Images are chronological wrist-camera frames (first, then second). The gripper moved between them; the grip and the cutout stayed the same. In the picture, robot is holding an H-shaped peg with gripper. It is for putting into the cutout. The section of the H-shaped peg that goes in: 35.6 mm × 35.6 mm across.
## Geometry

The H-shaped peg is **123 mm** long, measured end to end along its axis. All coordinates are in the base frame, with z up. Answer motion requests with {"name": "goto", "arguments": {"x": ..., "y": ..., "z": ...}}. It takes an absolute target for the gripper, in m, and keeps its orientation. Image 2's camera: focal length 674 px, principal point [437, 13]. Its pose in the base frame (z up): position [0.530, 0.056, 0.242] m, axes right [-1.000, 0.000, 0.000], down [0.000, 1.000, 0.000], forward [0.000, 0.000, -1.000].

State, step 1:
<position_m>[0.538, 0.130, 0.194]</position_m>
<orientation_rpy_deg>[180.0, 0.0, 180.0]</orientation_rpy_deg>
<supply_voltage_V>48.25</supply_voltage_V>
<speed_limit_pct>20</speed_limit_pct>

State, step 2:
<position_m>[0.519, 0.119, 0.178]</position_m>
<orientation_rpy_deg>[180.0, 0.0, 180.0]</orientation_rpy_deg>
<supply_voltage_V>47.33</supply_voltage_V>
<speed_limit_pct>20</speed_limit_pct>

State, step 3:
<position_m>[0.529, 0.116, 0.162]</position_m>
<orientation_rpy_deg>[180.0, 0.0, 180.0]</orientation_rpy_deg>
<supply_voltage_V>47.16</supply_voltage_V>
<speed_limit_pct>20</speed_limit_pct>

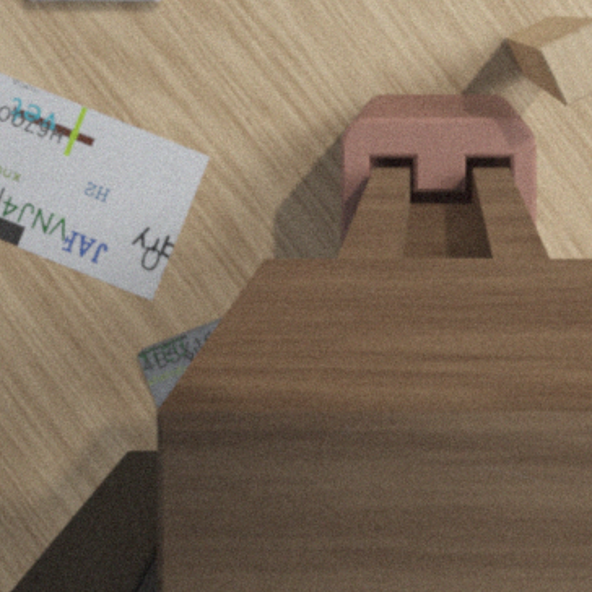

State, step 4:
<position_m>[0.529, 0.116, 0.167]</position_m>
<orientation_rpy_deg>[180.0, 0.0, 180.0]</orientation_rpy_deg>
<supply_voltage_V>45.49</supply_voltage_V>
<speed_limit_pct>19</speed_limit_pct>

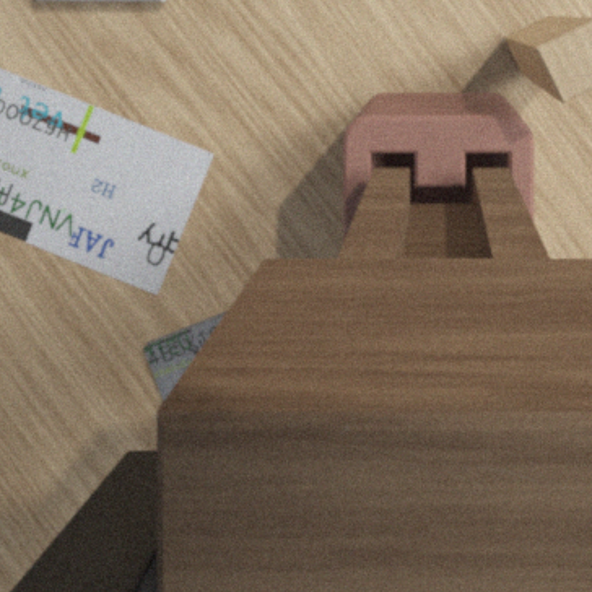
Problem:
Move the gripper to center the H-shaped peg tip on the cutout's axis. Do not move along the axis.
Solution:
{"name": "goto", "arguments": {"x": 0.529, "y": 0.115, "z": 0.167}}
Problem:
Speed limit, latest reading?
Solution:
19%
